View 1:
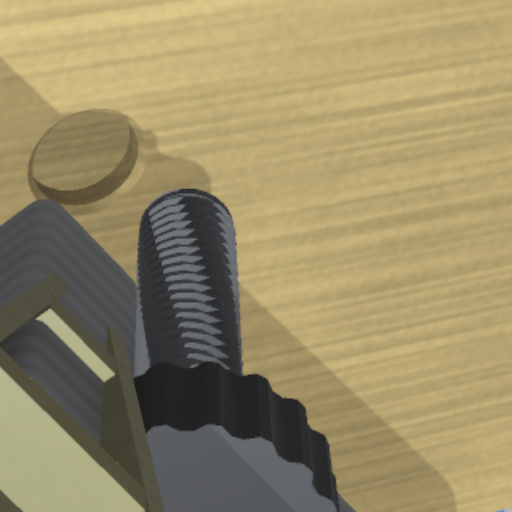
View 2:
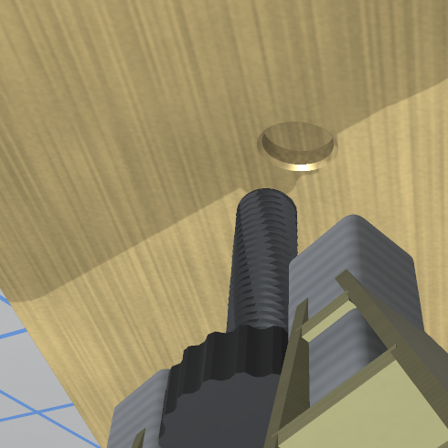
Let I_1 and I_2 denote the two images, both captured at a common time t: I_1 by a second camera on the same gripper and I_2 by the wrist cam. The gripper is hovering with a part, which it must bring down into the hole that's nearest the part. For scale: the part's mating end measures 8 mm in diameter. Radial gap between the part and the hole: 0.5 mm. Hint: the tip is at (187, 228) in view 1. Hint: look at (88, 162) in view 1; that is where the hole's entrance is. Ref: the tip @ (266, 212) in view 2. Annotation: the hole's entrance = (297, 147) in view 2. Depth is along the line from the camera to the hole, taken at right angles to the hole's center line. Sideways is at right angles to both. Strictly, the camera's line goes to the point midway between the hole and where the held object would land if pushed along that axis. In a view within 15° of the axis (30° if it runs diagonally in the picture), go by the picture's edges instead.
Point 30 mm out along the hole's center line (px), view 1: (223, 401)
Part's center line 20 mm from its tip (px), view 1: (188, 373)
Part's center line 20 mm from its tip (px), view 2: (262, 316)
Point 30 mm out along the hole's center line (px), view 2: (282, 369)
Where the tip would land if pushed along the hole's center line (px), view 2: (269, 179)
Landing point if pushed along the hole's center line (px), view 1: (165, 193)

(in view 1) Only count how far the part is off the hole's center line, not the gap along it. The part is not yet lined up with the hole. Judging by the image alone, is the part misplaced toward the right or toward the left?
Toward the right

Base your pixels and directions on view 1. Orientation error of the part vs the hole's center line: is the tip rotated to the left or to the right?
Right

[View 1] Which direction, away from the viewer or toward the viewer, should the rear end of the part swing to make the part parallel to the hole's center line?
Away

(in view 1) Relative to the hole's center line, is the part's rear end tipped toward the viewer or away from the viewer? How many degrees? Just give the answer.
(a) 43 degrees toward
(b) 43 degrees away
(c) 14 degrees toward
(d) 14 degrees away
c

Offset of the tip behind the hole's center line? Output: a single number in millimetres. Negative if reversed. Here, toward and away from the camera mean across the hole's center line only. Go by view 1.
7.0

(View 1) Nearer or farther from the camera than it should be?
farther

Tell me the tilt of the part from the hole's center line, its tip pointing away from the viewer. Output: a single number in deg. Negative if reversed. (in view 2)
21
